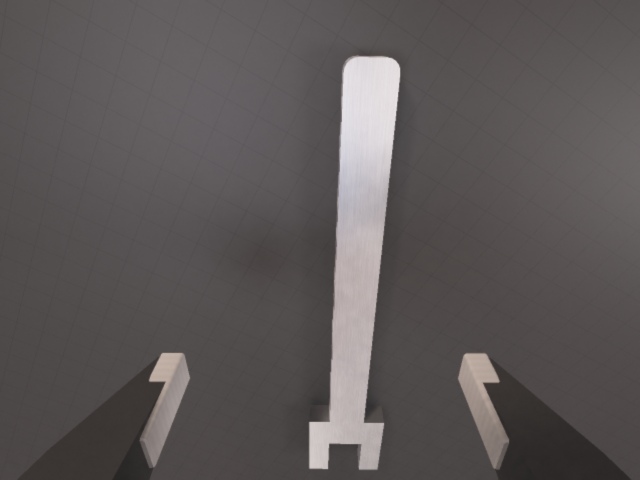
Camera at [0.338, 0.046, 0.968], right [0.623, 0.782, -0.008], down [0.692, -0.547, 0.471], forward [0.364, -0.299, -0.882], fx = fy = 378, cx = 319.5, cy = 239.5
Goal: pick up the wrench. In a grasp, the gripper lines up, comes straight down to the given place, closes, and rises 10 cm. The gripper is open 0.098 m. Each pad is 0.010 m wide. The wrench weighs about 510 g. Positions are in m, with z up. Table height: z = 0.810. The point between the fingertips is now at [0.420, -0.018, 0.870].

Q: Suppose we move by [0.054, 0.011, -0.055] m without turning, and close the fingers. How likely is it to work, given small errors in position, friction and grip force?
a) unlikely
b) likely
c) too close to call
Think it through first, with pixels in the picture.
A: Open fingertips: [310, 335] and [495, 335]
Their height above the table: 0.005 m
Way in: clear.
The fingers overlap it by 0.007 m from their tips.
Width at the pads: 0.019 m
Once gripped, the pads press on it head-on.
Weight: about 510 g
Center of mass: [351, 334], 0.002 m horizontally from the middle of where it's gripped
The pads can hold that.
Answer: b

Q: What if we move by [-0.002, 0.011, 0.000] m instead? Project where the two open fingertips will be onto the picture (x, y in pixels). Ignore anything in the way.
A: [204, 348] and [485, 349]

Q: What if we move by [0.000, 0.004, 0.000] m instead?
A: [195, 360] and [470, 361]

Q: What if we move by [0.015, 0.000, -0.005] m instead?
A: [220, 377] and [474, 378]

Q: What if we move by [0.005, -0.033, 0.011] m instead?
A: [127, 436] and [396, 437]

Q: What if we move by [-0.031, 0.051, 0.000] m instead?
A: [226, 225] and [565, 225]

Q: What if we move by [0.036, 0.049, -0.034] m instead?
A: [351, 303] and [578, 304]

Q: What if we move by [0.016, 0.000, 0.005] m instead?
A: [215, 401] and [486, 402]

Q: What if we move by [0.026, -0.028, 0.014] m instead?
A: [175, 468] and [437, 469]
